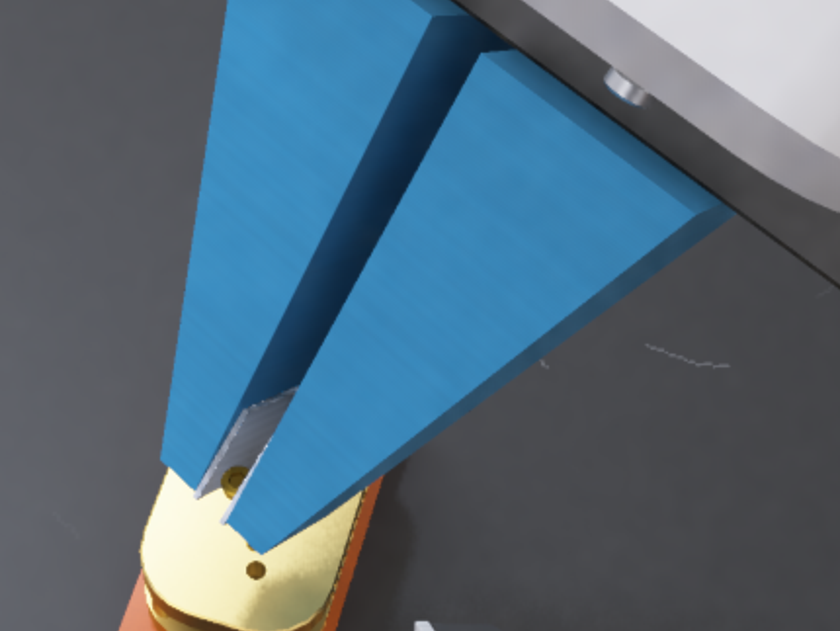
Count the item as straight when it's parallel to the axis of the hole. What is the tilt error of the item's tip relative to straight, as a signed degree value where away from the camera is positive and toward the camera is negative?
+3°

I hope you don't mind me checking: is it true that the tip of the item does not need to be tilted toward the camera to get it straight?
No

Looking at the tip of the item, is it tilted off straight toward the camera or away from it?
Away

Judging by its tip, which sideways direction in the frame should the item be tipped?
Left
